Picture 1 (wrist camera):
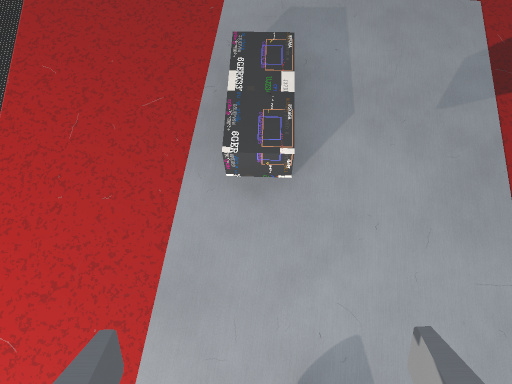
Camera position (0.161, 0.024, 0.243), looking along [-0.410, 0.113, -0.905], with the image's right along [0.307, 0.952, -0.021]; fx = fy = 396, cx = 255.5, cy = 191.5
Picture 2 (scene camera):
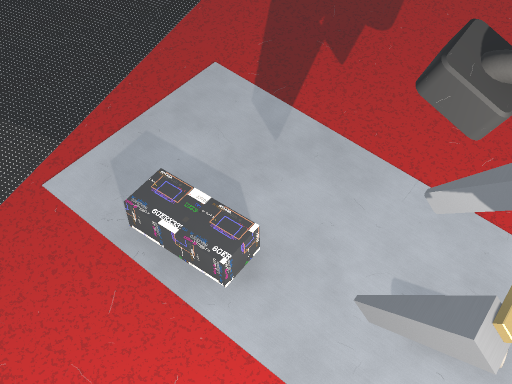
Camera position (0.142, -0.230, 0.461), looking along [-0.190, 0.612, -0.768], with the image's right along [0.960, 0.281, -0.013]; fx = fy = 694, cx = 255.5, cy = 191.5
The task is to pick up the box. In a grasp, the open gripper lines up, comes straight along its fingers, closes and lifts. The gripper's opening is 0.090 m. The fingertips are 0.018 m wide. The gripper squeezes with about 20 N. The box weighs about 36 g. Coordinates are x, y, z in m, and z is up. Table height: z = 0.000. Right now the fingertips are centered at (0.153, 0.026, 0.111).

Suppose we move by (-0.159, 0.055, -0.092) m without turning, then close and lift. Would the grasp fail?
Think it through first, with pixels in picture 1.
Open fingertips: (203, 99) and (332, 97)
Their height above the table: 0.019 m
Way in: clear.
The fingers overlap it by 0.030 m from their tips.
Width at the pads: 0.044 m
Once gripped, the pads press on it head-on.
Weight: about 36 g
Center of mass: (261, 102)
The pads can hold that.
Answer: No.
